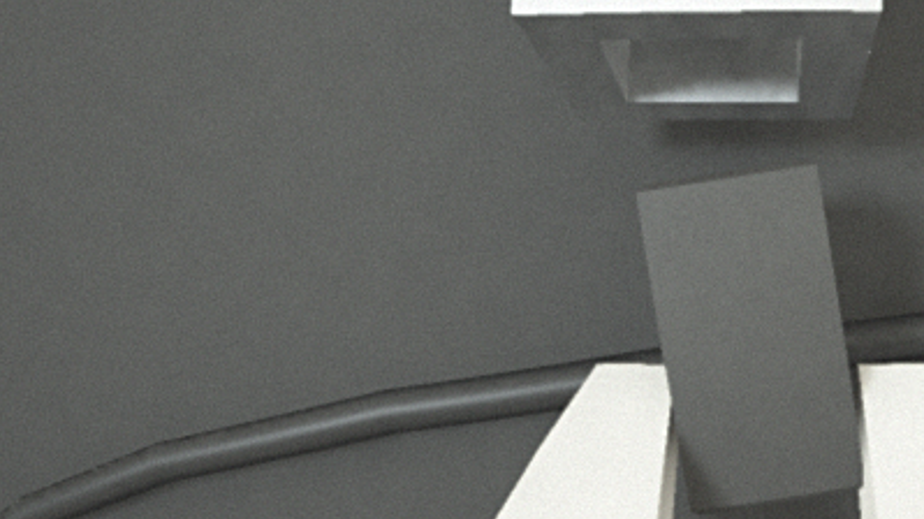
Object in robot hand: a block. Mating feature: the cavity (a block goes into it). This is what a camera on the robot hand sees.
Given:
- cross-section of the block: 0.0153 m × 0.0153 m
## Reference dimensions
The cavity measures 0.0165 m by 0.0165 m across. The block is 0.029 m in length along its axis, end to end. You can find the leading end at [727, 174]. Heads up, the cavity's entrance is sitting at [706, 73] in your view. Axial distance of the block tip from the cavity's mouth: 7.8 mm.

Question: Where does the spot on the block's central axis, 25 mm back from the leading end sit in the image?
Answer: [770, 439]

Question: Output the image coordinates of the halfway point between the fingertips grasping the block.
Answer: [766, 390]

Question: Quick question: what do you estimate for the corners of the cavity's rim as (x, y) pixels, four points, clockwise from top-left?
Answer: [597, 39], [802, 38], [797, 101], [627, 102]

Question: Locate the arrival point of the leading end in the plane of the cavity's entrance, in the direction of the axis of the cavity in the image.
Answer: [728, 93]

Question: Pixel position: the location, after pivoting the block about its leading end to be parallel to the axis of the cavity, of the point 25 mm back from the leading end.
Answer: [725, 450]

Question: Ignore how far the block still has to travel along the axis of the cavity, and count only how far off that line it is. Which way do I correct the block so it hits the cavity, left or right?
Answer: left

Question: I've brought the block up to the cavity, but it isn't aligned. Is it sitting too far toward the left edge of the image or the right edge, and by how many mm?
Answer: The right edge, 2 mm

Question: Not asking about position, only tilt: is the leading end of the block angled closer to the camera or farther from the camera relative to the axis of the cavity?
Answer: closer

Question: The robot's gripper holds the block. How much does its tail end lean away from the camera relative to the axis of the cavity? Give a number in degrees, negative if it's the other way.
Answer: 11

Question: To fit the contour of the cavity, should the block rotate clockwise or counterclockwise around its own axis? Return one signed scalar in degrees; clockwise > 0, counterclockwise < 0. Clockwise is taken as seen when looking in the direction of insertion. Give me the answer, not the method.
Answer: 0

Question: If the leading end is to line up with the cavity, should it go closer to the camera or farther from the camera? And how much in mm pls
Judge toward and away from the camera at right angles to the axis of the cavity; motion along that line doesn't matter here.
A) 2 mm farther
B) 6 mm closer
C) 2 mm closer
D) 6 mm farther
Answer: B

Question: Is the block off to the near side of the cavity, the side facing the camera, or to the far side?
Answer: far

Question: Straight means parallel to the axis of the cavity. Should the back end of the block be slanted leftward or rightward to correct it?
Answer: It should be slanted leftward.

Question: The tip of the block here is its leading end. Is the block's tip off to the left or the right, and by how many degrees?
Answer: The left, 10°
